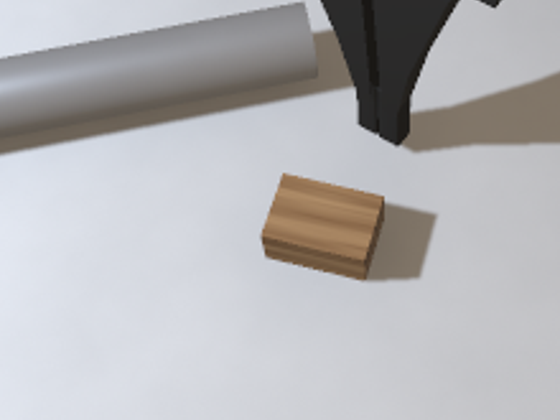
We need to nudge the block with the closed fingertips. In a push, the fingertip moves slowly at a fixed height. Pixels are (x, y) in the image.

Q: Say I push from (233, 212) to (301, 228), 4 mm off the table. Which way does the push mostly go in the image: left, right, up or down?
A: right

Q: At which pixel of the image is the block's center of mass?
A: (324, 227)

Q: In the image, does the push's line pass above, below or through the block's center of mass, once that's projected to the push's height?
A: Through it

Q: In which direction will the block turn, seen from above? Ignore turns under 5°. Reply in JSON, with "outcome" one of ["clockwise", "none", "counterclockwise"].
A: {"outcome": "none"}
